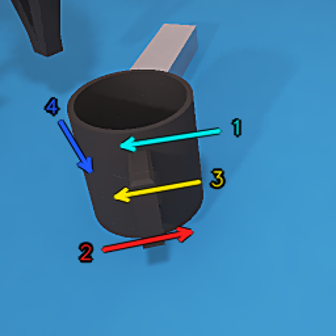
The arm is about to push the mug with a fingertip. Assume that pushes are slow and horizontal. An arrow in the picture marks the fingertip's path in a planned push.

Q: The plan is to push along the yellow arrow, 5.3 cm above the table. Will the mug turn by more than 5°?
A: Yes.
